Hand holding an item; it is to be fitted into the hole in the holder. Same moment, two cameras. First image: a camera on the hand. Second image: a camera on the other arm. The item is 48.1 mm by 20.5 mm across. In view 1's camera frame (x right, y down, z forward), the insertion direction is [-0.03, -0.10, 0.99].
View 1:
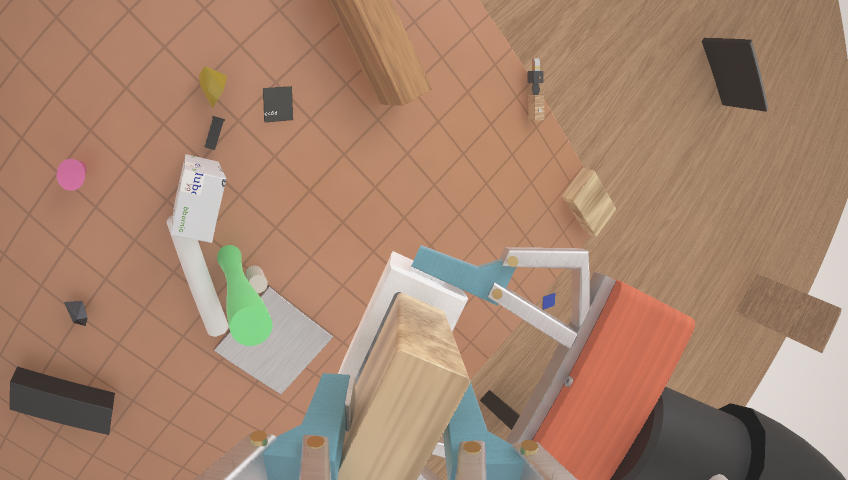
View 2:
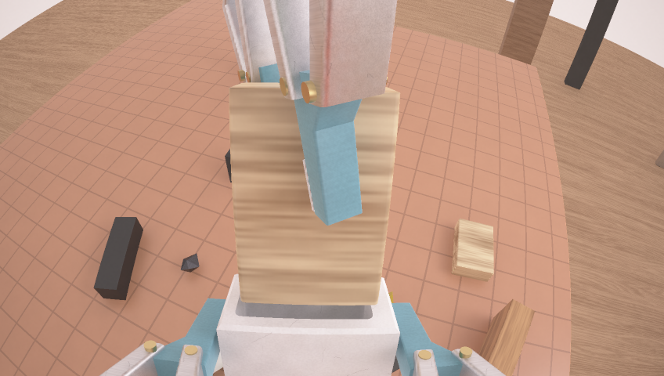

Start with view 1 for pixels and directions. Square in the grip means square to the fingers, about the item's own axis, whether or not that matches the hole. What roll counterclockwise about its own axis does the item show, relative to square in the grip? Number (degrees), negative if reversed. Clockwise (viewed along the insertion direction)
-22

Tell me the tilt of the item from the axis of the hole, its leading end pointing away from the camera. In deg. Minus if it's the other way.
0
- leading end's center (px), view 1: (397, 354)
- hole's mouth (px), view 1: (395, 353)
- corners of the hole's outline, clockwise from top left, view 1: (396, 289), (445, 311), (395, 412), (348, 392)
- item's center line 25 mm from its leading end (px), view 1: (397, 377)
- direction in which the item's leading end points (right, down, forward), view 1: [-0.04, -0.10, 0.99]
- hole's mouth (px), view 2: (304, 300)
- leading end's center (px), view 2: (309, 288)
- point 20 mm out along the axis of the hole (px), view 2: (304, 254)
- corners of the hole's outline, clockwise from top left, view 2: (243, 281), (366, 284), (373, 319), (233, 315)
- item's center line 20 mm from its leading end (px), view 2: (310, 240)
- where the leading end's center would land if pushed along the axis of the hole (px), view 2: (309, 300)
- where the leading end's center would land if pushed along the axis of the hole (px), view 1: (398, 350)
